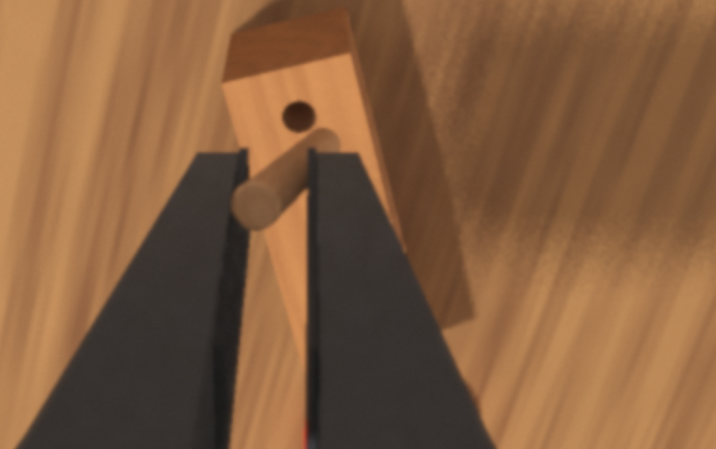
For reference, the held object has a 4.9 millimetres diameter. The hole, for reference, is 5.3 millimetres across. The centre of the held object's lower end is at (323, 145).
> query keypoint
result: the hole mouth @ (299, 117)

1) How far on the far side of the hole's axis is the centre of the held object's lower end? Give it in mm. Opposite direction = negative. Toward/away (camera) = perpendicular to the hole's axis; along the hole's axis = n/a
-5

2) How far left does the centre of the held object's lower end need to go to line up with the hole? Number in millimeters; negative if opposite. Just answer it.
+4

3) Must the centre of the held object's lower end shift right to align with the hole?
No

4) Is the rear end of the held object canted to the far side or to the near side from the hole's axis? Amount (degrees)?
15° to the near side

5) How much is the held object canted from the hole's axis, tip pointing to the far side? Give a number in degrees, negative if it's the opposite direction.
+15

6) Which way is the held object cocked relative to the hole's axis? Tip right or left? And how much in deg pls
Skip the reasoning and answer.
8° right

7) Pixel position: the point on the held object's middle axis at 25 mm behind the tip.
(296, 169)

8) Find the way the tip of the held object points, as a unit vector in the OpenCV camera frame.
[0.15, -0.12, 0.98]

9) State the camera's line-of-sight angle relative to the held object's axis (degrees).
10

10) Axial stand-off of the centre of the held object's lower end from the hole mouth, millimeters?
24 mm

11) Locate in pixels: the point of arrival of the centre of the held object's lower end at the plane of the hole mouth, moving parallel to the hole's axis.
(321, 87)

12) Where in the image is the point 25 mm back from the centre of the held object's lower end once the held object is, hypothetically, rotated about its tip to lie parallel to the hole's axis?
(325, 222)
